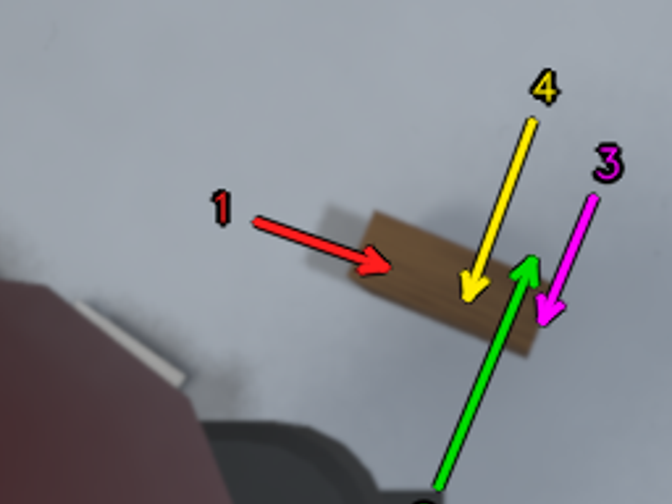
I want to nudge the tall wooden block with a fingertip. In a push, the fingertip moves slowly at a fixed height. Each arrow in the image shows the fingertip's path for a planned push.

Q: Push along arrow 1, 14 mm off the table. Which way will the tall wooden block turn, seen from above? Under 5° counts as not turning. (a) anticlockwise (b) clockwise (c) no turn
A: c
